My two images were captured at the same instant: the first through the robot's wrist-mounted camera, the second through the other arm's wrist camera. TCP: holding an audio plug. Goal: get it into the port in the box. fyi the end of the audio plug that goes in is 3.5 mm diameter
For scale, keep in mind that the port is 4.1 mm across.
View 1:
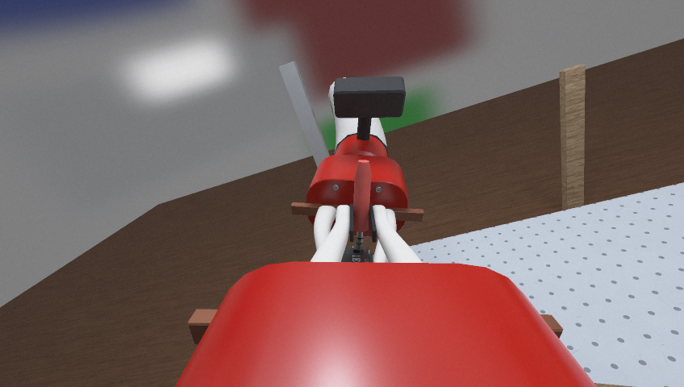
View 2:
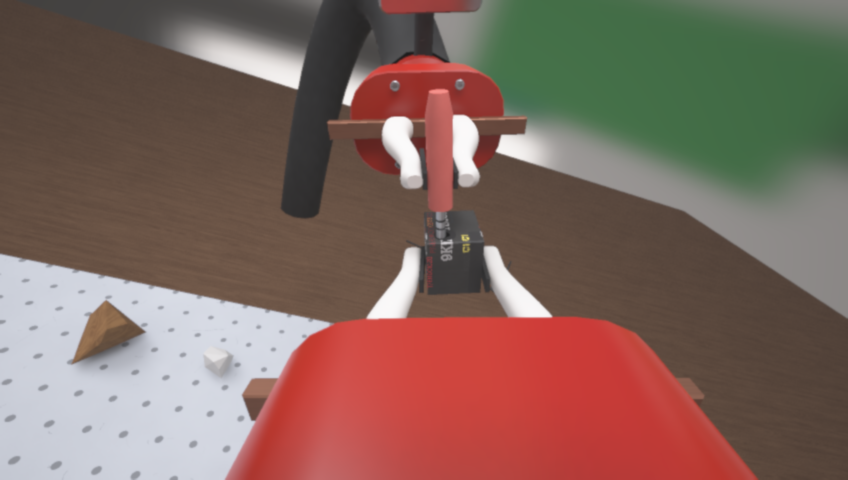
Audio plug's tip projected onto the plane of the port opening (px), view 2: (440, 237)
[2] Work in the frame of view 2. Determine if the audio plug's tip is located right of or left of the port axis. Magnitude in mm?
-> Left, 2 mm
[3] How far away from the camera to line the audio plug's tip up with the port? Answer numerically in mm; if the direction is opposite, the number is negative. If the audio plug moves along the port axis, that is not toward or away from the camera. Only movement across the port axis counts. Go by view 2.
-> 2
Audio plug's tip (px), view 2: (440, 237)
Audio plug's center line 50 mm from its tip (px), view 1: (363, 168)
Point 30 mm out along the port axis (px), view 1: (357, 205)
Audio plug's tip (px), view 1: (359, 249)
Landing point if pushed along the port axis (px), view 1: (359, 249)
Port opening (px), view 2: (444, 234)
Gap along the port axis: 0 mm
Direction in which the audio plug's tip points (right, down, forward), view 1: [-0.02, 0.94, 0.35]
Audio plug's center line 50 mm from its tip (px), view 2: (438, 104)
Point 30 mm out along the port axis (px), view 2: (445, 162)
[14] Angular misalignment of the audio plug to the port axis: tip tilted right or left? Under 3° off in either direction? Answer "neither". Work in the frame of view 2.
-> neither
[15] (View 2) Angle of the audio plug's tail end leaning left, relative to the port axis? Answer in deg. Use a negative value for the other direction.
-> 0.7
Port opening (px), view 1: (356, 251)
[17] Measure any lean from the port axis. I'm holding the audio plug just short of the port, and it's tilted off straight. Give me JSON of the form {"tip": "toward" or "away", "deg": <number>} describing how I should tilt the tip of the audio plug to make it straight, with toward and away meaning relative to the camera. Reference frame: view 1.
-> {"tip": "away", "deg": 2.0}
